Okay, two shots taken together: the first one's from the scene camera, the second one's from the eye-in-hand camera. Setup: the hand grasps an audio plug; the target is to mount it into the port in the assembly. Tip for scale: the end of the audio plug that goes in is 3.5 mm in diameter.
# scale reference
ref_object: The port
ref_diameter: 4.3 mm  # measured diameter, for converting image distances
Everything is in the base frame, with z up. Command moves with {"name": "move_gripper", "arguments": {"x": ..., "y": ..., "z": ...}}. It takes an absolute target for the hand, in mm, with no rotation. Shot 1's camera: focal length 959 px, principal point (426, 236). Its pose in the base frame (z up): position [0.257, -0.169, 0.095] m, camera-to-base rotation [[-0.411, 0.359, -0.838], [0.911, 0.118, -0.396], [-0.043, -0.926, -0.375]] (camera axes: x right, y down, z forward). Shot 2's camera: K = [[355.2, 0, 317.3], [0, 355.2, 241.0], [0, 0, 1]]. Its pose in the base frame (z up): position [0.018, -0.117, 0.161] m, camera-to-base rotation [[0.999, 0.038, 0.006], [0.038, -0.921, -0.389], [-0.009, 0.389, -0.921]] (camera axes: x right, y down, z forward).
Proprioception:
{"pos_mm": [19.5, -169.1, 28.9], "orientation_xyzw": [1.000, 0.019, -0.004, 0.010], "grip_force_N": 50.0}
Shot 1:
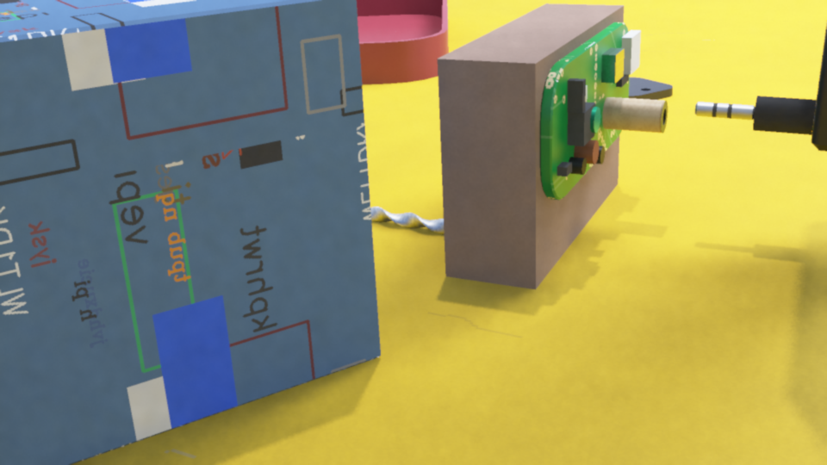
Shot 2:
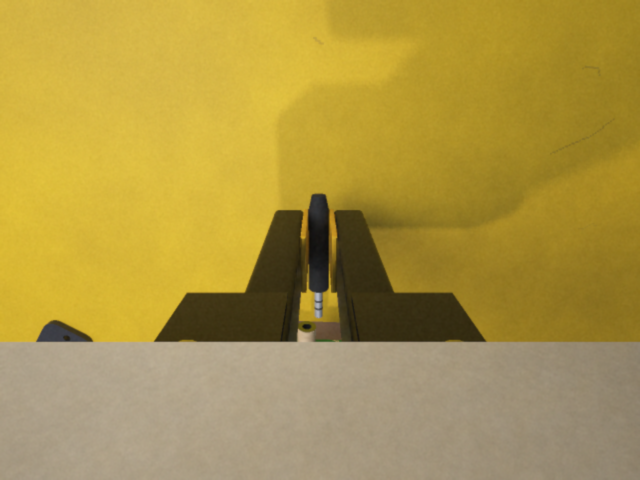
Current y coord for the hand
-169.1
